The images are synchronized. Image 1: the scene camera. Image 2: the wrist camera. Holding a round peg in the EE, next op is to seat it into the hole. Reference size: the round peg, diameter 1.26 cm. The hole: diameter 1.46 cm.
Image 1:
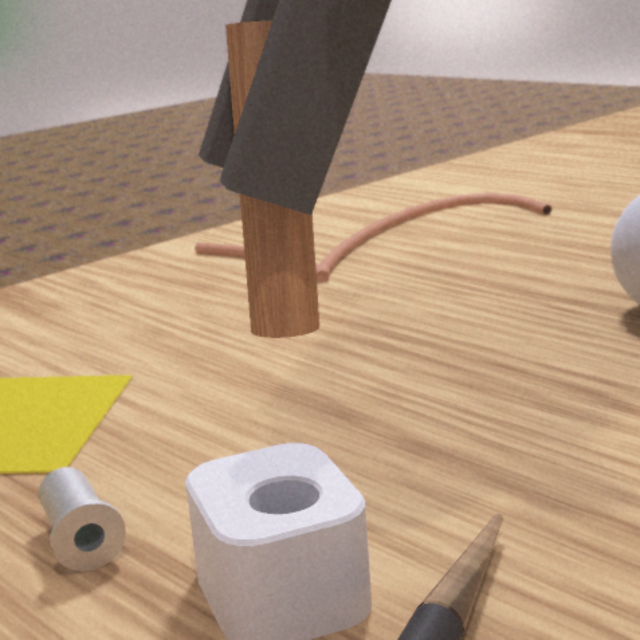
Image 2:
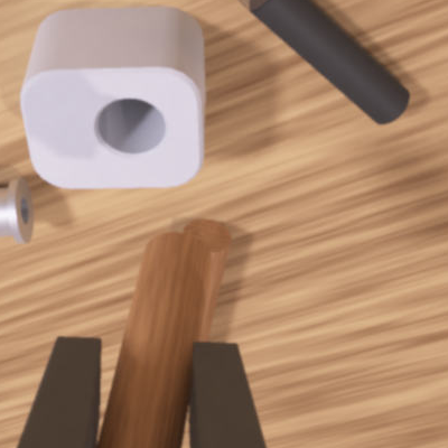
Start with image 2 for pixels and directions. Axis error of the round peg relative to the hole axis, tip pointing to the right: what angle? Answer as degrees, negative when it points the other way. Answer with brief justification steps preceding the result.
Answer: Tip at (177, 258)
30 mm back along its center line: (152, 382)
If it were straight, that would be at (170, 388)
The difference has a component of 18.7 px to the left
At about 6.25 px/mm, that's 18.7 / 6.25 = 3.0 mm
Its back end leans asin(3.0 / 30) = 6° that way, so its tip points to the right
Answer: 6
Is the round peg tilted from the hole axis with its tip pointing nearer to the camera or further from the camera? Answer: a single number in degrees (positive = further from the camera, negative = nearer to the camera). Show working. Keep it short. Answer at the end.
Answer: If it were straight, the round peg would be seen about 44° from end-on
It's seen about 42° from end-on
Its back end leans 44 - 42 = 2° nearer to the camera, so its tip points further from the camera
Answer: 2
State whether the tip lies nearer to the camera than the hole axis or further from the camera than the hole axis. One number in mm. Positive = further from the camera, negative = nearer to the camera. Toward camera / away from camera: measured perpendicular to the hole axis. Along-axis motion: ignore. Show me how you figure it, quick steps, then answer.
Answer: Image 2: tip at (177, 258), hole at (131, 128)
Image 1: tip at (285, 328), hole at (283, 494)
Let g be the gap along the axis, d the offset away from image 2's camera, and s the offset to the right in image 2
s ≈ 11.2 mm
In image 2 it looks 22.2 mm out along the axis: 0.6 g + 0.8 d - 0.04 s = 22.2
In image 1 it looks 29.6 mm out along the axis: 0.88 g - 0.07 d - 0.47 s = 29.6
Solving: g = 39.5 mm, d = -1.3 mm
Answer: -1.3
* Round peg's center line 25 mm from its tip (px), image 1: (275, 192)
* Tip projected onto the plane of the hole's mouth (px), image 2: (184, 127)
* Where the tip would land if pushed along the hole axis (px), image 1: (302, 519)
